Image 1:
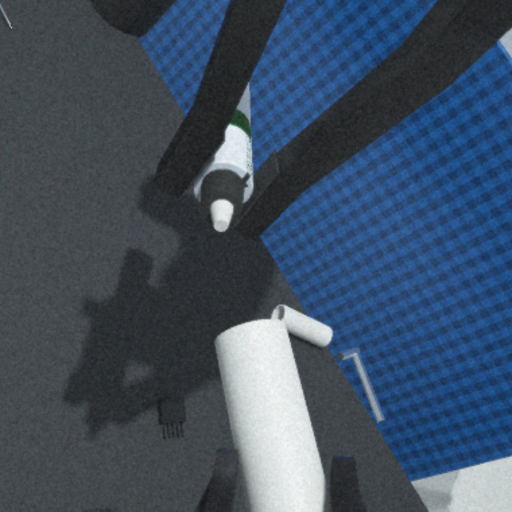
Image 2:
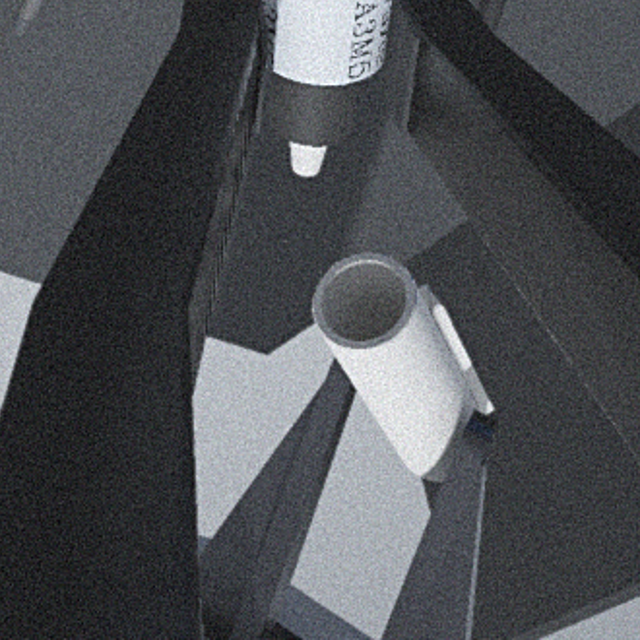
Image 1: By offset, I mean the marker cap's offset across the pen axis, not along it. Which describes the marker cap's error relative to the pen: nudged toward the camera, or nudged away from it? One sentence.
It's nudged away from the camera.

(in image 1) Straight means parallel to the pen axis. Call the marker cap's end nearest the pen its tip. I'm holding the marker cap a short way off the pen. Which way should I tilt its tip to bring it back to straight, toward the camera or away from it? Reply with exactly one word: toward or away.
away

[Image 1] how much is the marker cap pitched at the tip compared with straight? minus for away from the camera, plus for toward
+27.0°

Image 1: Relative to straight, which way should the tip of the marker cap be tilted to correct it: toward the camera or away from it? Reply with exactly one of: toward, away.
away

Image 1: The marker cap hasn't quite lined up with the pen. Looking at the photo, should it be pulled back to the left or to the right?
It should be pulled back to the left.

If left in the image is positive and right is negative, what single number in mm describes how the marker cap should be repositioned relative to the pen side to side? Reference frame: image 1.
+8.4 mm

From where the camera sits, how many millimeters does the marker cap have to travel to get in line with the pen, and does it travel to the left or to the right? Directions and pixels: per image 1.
8.4 mm, to the left

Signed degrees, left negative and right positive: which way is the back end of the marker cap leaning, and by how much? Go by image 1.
+12.2°

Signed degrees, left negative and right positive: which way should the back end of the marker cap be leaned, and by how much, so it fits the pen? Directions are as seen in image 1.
-12.2°

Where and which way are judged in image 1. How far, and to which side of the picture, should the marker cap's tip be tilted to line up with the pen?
12.2° to the right
